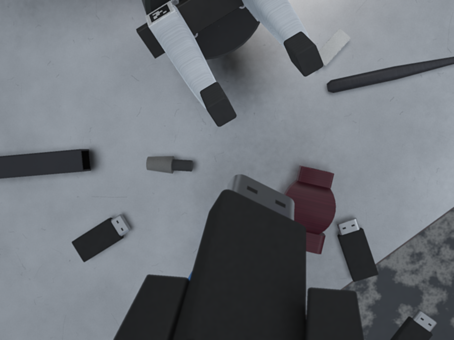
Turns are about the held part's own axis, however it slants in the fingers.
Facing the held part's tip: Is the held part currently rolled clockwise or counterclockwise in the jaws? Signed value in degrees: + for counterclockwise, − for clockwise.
+31
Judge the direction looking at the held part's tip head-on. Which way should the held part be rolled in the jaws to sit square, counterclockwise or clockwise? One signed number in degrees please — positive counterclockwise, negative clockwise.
-31
